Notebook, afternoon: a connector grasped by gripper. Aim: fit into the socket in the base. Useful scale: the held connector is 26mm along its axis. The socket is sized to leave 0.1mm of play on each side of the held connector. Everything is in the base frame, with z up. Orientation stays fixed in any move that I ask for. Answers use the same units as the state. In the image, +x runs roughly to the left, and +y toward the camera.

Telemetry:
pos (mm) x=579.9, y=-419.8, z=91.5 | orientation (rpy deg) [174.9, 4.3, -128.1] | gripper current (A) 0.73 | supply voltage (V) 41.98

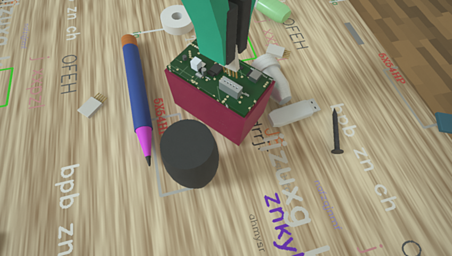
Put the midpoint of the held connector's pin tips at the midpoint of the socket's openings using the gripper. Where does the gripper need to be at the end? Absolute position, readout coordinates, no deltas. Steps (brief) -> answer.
Now at x=579.9, y=-419.8, z=91.5
Move by x=-0.7, y=0.5, z=-9.7
x: 579.9 - 0.7 = 579.2
y: -419.8 + 0.5 = -419.3
z: 91.5 - 9.7 = 81.8
Answer: x=579.2, y=-419.3, z=81.8

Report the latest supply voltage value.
41.98 V

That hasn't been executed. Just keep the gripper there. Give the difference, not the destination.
x=0.0, y=0.0, z=0.0
